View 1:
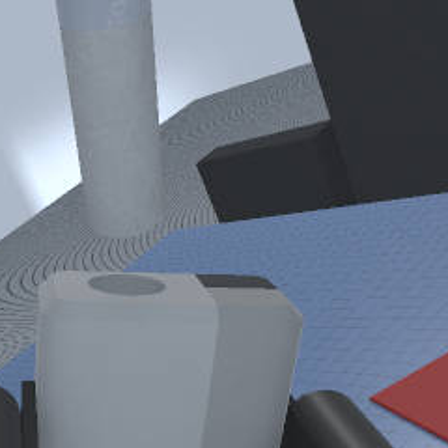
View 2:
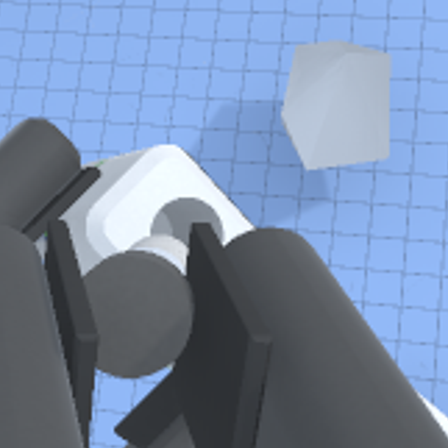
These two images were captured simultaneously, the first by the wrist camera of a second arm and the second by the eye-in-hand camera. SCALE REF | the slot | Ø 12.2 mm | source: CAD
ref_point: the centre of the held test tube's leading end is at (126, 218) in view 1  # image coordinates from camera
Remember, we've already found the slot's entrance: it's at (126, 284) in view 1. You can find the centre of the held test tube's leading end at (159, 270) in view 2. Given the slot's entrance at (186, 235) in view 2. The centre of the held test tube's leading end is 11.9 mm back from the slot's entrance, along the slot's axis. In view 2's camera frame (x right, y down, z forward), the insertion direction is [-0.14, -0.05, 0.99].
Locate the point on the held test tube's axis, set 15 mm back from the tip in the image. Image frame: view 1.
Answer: (115, 112)
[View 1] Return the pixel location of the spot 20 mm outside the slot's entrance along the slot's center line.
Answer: (138, 148)
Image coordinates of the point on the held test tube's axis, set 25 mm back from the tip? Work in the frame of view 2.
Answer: (147, 288)
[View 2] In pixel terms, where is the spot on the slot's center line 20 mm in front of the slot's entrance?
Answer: (236, 234)
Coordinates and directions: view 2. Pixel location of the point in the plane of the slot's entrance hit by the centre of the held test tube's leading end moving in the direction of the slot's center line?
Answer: (134, 268)
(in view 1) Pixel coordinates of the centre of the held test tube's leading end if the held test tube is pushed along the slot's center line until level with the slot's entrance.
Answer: (119, 302)
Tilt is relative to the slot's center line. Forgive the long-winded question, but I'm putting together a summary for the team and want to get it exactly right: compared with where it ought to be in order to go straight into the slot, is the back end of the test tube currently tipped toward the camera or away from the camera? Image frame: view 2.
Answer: Toward
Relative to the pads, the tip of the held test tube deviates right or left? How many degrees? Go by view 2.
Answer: 15° right
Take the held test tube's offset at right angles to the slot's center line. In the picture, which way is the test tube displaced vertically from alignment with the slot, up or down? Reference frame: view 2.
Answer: Down
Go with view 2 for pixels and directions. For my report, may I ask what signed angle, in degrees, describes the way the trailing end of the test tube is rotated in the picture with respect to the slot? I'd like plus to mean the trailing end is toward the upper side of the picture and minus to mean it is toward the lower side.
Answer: -4°
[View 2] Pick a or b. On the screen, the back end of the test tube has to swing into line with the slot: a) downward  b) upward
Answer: b
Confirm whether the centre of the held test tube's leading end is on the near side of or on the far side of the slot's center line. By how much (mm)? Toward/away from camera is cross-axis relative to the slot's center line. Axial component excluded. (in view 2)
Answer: 8.4 mm to the near side
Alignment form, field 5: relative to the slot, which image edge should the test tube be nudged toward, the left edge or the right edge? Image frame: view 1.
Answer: Right edge
